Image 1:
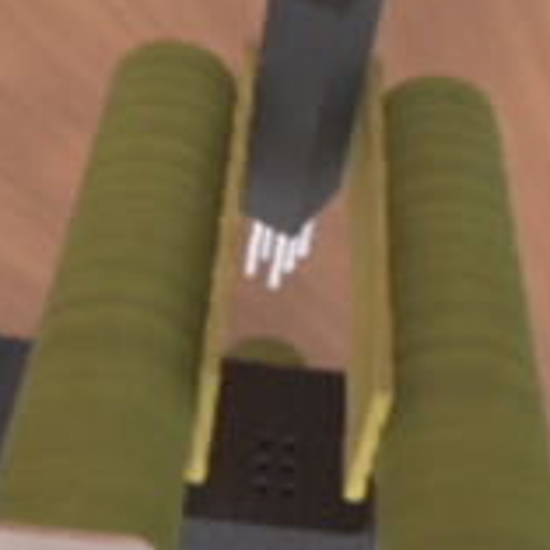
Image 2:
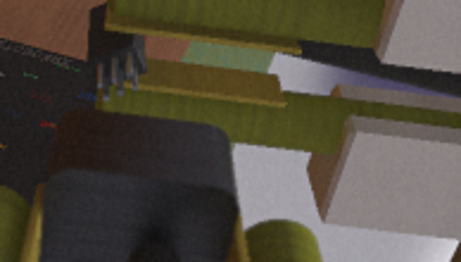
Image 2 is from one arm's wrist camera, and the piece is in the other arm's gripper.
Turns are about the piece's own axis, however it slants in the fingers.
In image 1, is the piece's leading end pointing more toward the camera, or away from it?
away
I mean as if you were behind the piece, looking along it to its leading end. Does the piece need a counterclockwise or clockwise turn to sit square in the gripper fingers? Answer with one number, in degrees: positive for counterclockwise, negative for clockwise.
+29
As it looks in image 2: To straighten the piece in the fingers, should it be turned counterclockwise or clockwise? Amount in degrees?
clockwise, 29°
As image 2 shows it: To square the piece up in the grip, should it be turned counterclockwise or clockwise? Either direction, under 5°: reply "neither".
clockwise
